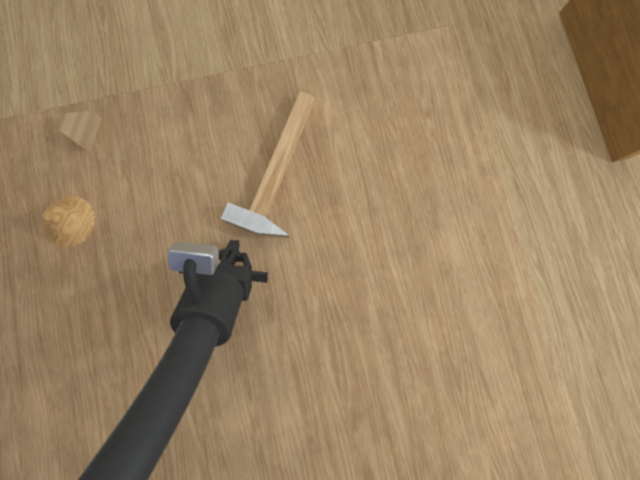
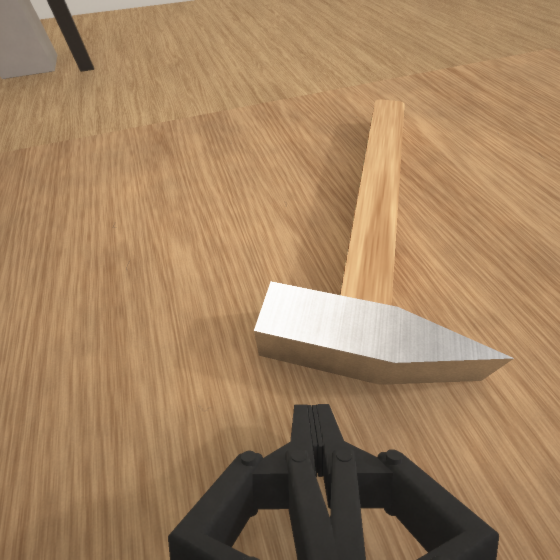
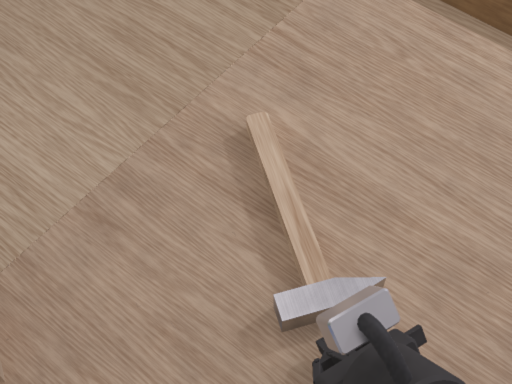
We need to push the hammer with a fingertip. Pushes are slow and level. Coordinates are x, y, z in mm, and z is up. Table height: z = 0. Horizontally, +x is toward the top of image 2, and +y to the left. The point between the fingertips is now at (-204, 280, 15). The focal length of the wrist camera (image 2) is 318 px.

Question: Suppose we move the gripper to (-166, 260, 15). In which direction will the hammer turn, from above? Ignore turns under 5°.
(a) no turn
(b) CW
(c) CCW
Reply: a

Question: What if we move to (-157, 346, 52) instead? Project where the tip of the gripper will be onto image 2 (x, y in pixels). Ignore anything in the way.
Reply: (143, 271)
